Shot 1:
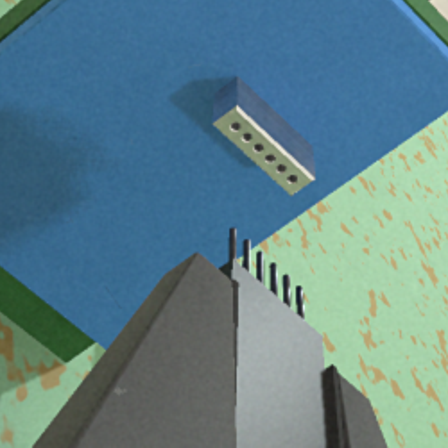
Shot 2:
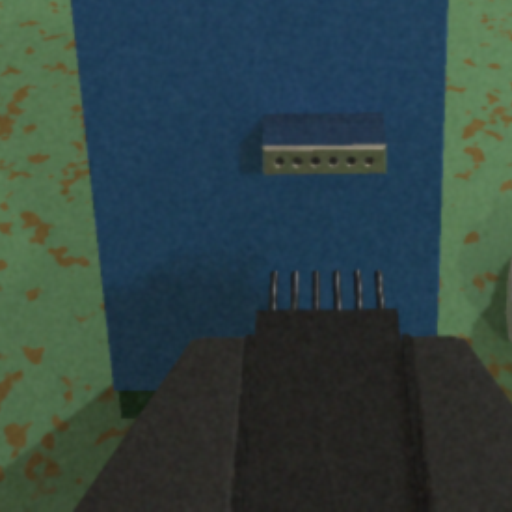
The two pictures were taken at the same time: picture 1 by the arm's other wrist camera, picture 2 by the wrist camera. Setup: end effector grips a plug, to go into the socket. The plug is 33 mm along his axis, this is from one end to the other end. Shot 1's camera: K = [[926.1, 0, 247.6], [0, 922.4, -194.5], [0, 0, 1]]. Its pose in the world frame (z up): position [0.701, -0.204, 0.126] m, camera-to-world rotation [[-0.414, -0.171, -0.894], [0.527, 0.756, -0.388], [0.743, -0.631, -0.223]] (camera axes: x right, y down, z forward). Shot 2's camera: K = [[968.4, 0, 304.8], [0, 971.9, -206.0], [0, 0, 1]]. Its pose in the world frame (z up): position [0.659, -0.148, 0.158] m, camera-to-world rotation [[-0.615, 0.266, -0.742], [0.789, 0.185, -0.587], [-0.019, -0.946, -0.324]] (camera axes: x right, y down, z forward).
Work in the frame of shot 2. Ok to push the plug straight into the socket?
Yes. It's lined up and straight, so slide it straight in.
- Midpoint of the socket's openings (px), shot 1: (264, 153)
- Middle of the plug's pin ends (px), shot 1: (266, 259)
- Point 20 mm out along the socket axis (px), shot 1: (265, 259)
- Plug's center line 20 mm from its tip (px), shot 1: (268, 406)
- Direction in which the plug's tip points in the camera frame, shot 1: [0.01, -0.33, 0.95]
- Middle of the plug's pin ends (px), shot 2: (326, 273)
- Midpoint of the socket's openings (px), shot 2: (324, 161)
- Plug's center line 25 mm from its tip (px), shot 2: (329, 475)
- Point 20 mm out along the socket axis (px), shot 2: (326, 273)
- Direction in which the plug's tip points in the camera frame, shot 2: [0.01, -0.32, 0.95]
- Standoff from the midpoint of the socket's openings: 20 mm
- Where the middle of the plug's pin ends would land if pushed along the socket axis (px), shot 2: (324, 161)
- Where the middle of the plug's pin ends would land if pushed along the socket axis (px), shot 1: (265, 153)
